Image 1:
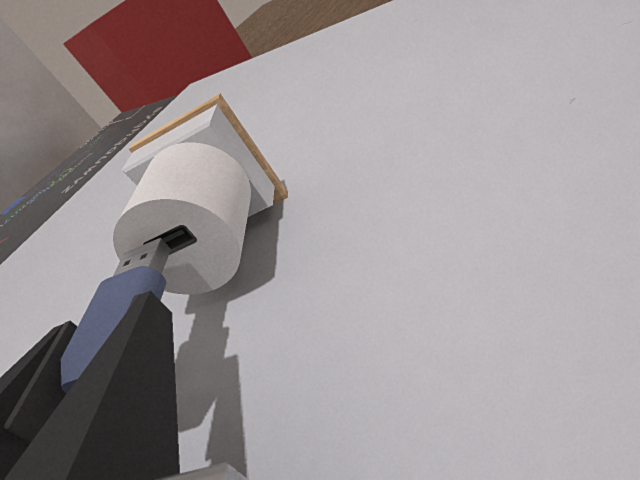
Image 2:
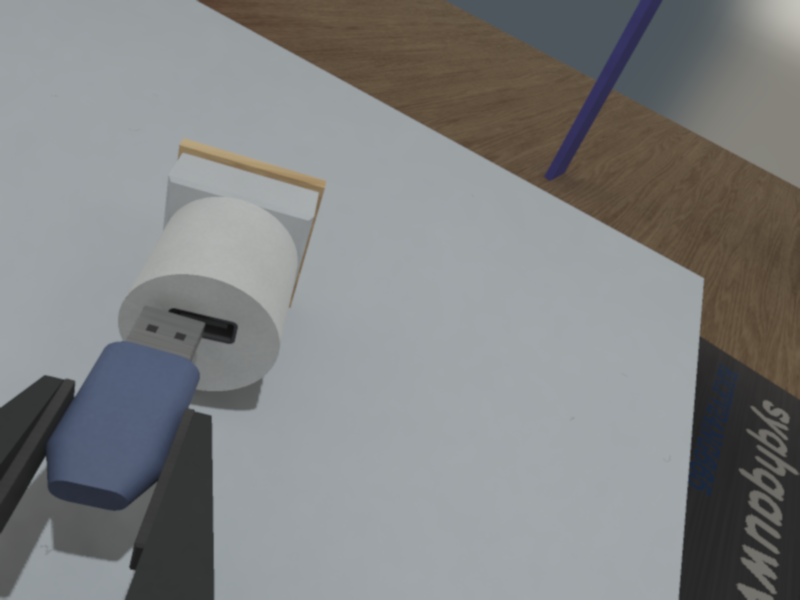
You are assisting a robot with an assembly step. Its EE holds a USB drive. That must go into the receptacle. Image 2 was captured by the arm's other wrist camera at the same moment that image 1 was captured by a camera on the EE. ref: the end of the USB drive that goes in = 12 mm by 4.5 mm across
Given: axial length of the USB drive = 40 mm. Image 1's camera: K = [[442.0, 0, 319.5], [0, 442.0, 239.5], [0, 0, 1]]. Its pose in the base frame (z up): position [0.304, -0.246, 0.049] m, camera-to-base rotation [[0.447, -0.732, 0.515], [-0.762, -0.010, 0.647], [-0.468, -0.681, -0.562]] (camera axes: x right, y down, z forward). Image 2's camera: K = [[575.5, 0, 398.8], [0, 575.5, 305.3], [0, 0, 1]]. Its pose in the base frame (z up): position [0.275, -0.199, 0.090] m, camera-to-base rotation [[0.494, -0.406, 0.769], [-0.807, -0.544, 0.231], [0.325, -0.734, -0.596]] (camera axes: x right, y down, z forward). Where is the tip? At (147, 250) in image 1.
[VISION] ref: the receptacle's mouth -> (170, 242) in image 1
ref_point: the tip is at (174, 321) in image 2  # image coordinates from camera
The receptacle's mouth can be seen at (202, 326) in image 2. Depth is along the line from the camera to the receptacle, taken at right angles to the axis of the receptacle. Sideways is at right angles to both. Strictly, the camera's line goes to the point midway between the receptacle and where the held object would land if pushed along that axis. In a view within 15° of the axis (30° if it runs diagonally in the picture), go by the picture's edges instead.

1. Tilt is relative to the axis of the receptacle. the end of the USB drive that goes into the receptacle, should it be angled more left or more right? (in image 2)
left

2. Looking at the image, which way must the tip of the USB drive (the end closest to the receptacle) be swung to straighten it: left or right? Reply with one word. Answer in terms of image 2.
left

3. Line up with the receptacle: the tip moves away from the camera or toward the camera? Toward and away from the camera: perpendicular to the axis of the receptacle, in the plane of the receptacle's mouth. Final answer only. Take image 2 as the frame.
away

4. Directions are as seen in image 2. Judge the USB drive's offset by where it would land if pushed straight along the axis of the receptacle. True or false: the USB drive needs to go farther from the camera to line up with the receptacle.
True

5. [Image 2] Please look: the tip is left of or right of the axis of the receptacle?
left

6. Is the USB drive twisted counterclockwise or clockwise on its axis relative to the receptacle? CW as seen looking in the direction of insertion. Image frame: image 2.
clockwise

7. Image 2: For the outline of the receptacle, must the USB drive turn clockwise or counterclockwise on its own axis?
counterclockwise

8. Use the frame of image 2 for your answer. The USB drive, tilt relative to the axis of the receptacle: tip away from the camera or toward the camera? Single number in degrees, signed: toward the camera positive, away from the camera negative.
1

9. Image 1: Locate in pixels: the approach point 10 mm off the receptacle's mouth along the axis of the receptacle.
(160, 267)

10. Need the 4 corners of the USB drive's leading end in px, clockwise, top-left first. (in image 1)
(123, 252), (160, 237), (171, 249), (135, 263)

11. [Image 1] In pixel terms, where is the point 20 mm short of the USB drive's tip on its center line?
(122, 309)

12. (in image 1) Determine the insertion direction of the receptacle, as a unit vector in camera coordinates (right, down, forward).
[-0.03, -0.62, 0.78]

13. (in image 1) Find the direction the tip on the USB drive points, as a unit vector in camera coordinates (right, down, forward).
[-0.01, -0.65, 0.76]

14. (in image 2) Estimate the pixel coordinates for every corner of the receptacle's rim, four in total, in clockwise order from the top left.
(172, 310), (234, 324), (231, 342), (169, 328)

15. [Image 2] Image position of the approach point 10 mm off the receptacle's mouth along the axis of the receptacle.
(189, 360)

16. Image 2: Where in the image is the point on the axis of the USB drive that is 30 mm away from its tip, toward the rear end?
(114, 443)

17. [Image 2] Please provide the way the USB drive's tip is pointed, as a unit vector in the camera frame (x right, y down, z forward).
[0.02, -0.64, 0.77]

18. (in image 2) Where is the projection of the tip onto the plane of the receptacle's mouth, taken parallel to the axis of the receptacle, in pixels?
(177, 314)

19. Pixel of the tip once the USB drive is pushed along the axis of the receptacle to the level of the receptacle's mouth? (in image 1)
(149, 245)
